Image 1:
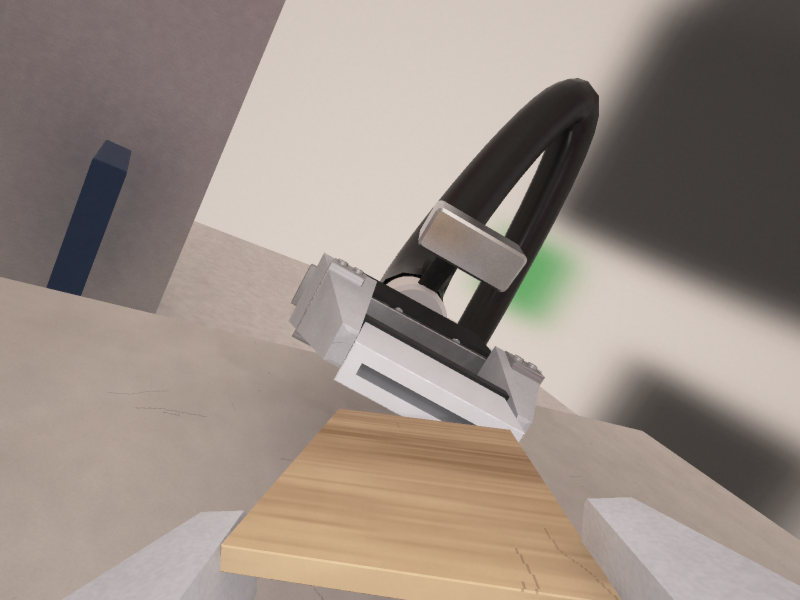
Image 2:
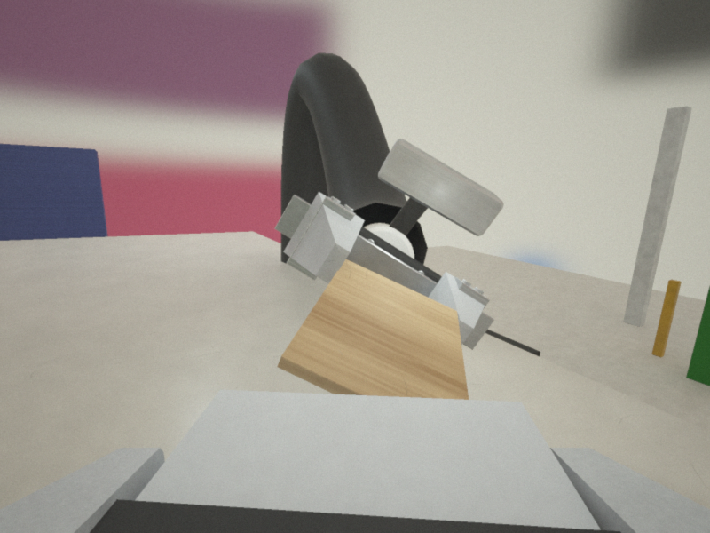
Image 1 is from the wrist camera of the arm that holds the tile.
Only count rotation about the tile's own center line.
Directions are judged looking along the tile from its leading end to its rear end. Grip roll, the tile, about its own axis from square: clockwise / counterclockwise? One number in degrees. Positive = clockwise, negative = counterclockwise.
-8
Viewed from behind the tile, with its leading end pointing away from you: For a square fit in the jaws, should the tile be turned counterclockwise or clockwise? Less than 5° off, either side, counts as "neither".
counterclockwise
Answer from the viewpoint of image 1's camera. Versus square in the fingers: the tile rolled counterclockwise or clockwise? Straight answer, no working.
clockwise
